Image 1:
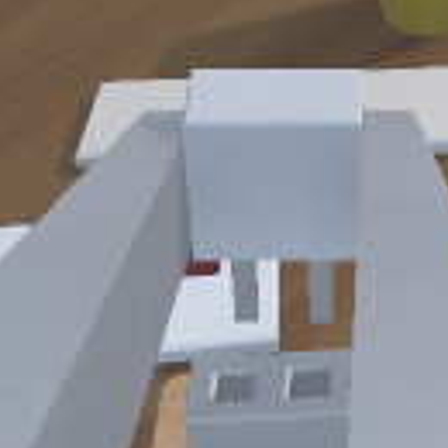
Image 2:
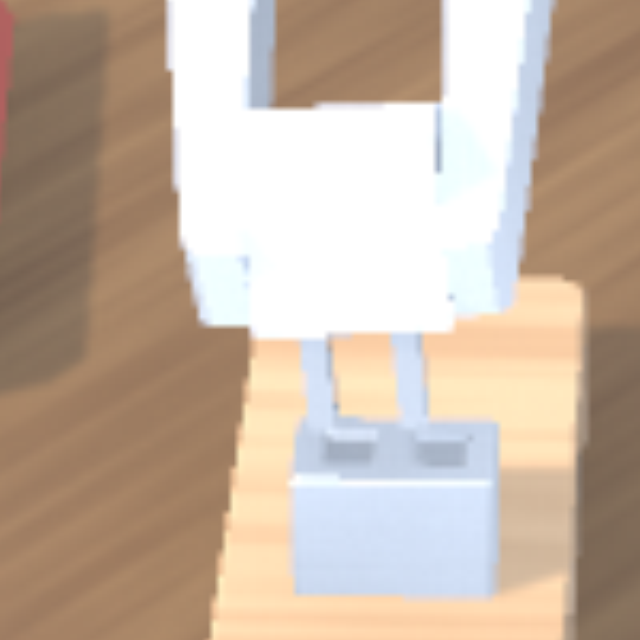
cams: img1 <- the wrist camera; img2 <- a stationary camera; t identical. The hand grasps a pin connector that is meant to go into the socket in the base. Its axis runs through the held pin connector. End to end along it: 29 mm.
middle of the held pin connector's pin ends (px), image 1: [284, 314]
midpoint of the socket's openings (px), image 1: [270, 382]
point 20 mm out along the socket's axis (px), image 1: [247, 236]
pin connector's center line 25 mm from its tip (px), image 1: [275, 130]
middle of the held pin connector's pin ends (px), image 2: [369, 421]
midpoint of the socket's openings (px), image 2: [395, 448]
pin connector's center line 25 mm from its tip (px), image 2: [342, 175]
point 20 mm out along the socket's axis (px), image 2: [392, 261]
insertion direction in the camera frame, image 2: [-0.03, 0.85, 0.53]
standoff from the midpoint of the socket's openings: 0.58 cm
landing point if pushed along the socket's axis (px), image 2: [370, 475]
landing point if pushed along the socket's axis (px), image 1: [290, 354]

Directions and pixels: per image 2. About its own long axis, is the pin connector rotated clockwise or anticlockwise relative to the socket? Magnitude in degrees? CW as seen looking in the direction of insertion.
0°

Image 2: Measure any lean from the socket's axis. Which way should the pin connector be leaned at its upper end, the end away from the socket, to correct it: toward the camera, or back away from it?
Toward the camera

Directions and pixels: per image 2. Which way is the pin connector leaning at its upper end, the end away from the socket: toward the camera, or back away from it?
Back away from it

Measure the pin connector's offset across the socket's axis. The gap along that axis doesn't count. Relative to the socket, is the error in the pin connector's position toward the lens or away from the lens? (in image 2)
Toward the lens

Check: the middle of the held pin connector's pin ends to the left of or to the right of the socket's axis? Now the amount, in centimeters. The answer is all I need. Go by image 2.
left, 0.22 cm

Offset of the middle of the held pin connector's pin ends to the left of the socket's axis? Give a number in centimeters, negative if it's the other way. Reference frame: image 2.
+0.22

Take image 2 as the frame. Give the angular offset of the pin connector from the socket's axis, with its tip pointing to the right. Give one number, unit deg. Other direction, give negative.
+4

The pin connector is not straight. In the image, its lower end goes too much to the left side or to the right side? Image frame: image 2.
right
